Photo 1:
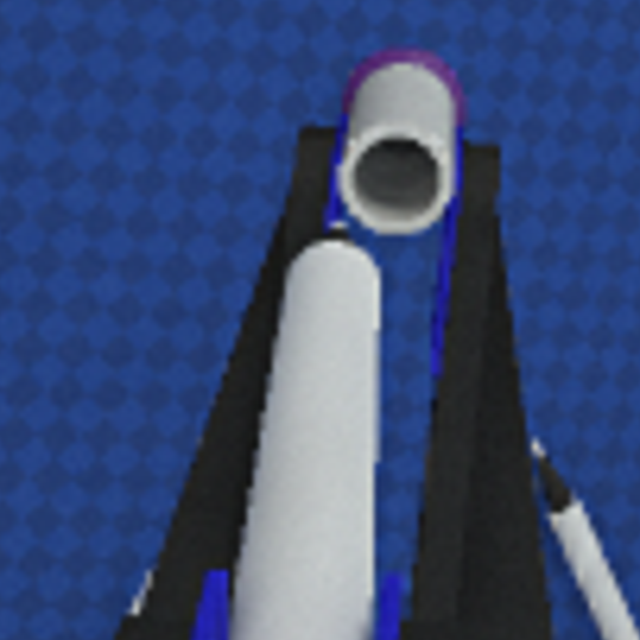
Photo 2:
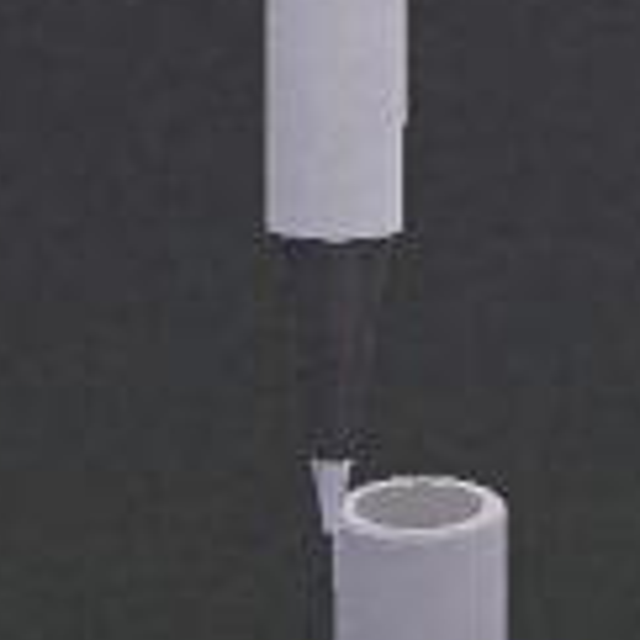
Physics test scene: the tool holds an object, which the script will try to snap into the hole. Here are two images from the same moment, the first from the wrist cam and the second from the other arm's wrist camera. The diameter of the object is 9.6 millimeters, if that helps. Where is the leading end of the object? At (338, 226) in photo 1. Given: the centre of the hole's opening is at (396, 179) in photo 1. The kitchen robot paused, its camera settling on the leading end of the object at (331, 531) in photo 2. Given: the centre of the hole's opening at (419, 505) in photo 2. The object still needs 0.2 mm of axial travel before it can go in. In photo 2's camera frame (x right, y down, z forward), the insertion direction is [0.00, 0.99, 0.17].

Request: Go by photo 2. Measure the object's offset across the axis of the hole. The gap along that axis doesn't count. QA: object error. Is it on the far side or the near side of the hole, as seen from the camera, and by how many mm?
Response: Near side, 5.4 mm
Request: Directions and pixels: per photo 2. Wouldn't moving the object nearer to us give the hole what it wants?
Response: No
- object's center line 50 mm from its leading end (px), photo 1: (324, 375)
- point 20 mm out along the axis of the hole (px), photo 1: (391, 228)
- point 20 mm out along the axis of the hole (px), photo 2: (417, 251)
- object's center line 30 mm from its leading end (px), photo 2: (335, 128)
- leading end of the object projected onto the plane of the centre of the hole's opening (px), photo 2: (331, 533)
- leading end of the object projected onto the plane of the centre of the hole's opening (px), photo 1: (338, 225)
